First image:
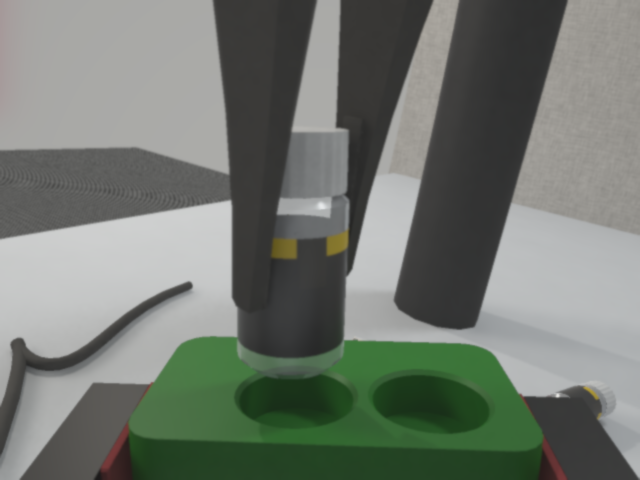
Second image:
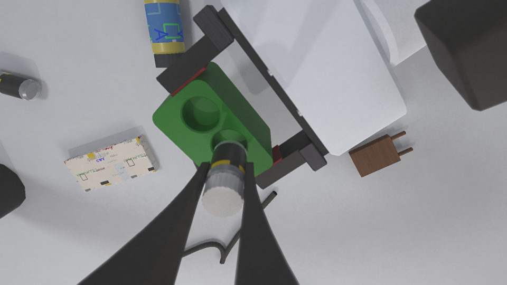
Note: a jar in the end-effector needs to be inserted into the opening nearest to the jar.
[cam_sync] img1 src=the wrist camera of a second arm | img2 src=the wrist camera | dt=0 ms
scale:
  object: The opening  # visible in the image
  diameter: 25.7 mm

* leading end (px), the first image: (290, 358)
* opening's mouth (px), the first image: (296, 393)
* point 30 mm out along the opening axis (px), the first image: (297, 265)
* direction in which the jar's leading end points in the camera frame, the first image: [-0.02, 0.97, 0.24]
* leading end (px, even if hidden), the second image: (230, 153)
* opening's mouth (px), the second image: (229, 145)
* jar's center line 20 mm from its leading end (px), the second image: (227, 170)
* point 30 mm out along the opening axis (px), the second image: (224, 171)
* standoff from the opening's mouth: 9.4 mm
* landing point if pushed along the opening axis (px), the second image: (231, 145)
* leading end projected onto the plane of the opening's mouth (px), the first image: (290, 397)
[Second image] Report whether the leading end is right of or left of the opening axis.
right
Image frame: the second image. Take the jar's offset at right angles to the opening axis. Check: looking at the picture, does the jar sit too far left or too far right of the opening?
Too far right
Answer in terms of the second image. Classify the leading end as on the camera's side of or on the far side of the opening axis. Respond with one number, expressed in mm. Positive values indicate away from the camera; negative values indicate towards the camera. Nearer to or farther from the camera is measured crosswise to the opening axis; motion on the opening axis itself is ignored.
-0.4
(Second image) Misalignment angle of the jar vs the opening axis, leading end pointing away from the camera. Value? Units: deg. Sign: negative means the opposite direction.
0.7
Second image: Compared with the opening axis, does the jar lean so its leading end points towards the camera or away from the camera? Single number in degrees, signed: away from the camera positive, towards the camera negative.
0.7
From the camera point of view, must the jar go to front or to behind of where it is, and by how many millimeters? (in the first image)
To behind, 1.5 mm
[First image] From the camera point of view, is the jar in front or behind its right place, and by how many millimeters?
In front, 1.5 mm
